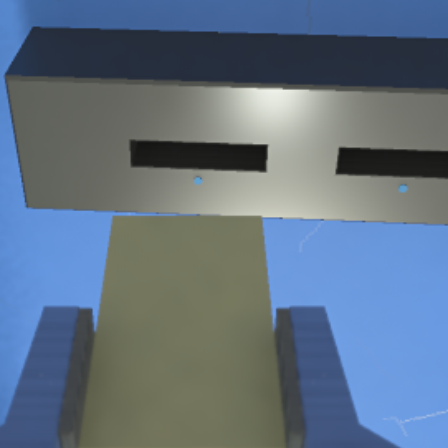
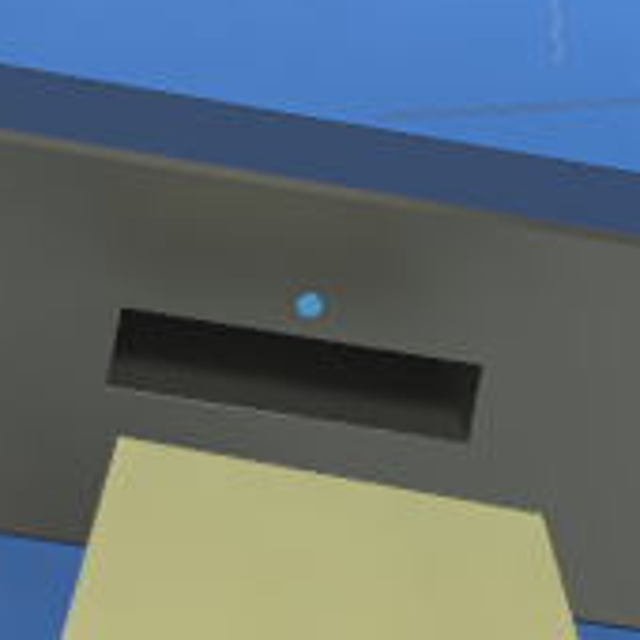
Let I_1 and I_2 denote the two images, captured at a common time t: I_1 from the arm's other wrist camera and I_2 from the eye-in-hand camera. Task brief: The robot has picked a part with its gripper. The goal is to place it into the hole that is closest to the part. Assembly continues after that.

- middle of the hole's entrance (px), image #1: (198, 156)
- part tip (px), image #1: (187, 226)
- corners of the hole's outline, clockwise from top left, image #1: (129, 140), (267, 145), (265, 171), (131, 166)
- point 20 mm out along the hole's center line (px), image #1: (191, 202)
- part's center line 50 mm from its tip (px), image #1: (183, 397)
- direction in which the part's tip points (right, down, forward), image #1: [0.00, -0.66, 0.75]
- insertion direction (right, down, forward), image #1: [0.07, -0.67, 0.74]
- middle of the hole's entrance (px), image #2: (296, 376)
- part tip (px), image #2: (323, 513)
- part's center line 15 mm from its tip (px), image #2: (324, 611)
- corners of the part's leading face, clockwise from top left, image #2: (119, 435), (541, 514), (527, 591), (104, 512)
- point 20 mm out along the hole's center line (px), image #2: (312, 468)
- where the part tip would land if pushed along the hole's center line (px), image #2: (297, 373)
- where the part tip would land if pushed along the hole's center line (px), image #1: (197, 157)
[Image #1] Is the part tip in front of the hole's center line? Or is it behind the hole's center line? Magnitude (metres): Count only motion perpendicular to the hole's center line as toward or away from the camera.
behind, 0.0004 m
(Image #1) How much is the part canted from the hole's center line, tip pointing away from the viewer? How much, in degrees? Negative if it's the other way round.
1
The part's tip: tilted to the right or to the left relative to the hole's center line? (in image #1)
left
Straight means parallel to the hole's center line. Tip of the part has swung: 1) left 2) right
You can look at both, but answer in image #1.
1
